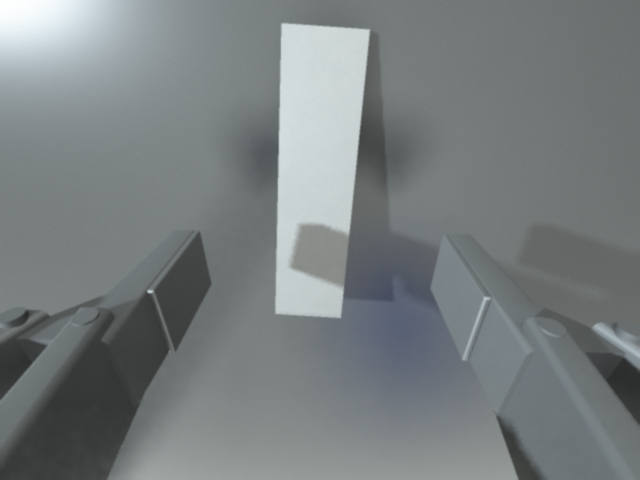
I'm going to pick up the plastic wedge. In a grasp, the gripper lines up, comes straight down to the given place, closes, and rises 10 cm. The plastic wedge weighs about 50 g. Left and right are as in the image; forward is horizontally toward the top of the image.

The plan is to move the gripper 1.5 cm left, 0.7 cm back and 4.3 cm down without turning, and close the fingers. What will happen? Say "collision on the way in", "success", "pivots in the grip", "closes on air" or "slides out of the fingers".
success

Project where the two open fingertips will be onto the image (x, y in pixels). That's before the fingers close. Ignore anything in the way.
(210, 220) and (374, 222)

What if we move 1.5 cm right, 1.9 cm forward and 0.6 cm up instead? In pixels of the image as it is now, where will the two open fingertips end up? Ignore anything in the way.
(238, 214) and (508, 218)
